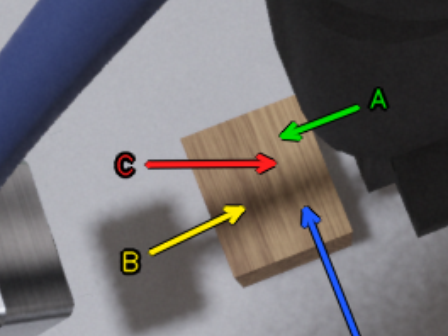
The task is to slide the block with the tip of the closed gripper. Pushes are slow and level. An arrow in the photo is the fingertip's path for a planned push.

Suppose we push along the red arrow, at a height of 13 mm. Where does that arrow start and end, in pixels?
From [148, 164] to [272, 163]

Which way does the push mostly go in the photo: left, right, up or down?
right

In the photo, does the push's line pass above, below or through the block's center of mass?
Above it

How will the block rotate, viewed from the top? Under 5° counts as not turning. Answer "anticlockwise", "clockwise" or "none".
clockwise
